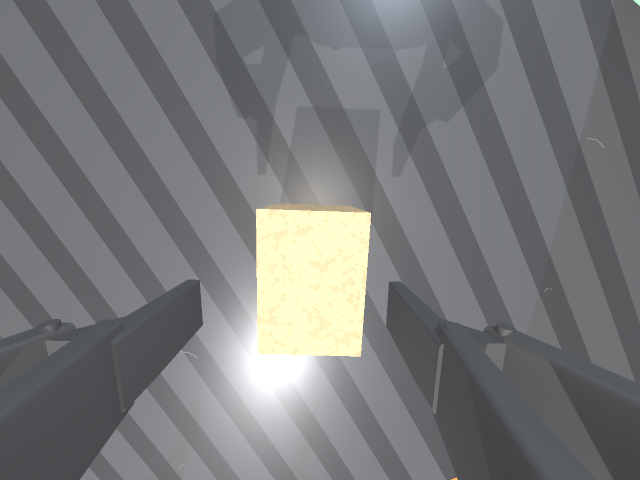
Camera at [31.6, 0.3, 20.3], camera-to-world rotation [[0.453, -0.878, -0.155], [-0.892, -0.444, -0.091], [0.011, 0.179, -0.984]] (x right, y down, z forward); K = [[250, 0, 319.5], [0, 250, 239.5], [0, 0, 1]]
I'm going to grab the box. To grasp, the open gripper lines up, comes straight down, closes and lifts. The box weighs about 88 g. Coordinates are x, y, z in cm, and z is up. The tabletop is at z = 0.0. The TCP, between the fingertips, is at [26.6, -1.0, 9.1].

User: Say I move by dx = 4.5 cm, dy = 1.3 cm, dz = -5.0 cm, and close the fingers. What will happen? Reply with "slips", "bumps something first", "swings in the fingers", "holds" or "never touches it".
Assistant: holds

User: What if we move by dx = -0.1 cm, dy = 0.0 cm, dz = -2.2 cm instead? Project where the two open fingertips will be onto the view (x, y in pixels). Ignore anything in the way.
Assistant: [218, 288] and [375, 289]

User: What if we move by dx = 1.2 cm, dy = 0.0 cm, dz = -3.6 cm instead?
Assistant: [235, 261] and [380, 263]
